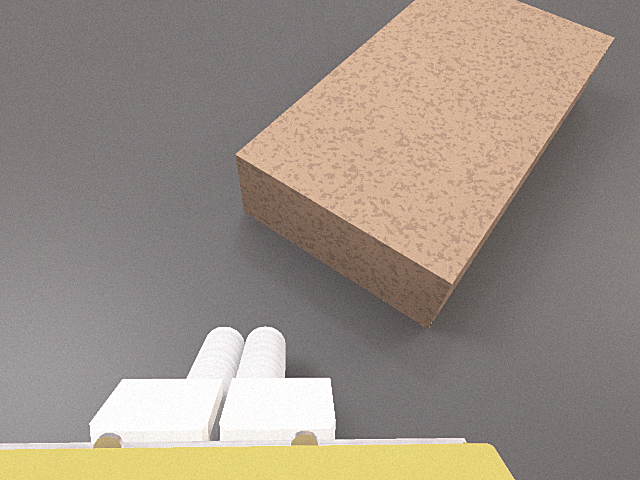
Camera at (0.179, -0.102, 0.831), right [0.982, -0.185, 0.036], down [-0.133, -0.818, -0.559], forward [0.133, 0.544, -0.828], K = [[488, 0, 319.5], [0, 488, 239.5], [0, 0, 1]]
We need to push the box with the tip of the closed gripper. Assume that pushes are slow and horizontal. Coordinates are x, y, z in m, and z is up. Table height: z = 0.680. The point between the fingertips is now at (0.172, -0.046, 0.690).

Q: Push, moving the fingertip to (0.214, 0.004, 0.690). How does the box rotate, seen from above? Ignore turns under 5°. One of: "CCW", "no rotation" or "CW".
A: no rotation
